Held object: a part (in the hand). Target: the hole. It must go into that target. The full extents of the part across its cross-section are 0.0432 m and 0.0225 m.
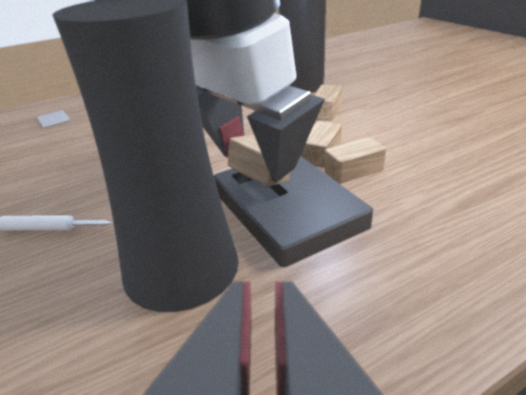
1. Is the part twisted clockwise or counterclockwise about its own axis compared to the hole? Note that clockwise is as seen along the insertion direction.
Counterclockwise
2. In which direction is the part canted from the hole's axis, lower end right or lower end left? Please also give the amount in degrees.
10.5° left
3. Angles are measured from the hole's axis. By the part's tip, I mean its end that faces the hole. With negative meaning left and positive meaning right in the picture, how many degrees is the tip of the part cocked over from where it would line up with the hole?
-10.5°
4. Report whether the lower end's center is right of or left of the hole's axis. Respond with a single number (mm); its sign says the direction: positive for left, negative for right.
0.2
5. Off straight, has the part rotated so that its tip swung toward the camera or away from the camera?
Toward the camera
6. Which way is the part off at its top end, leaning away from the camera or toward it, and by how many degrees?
Away from the camera, 9.6°
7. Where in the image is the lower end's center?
(257, 173)
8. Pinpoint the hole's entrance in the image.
(258, 183)
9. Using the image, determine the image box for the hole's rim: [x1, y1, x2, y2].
[229, 165, 289, 204]
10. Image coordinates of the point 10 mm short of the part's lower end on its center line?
(259, 159)
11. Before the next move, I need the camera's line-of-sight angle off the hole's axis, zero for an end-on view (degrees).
57.2
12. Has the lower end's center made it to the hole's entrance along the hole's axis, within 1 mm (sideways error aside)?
No
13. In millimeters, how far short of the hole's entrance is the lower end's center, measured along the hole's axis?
8.5 mm
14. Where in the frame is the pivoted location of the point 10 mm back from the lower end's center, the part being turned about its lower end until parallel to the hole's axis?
(256, 160)
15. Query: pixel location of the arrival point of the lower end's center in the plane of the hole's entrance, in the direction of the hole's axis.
(258, 183)
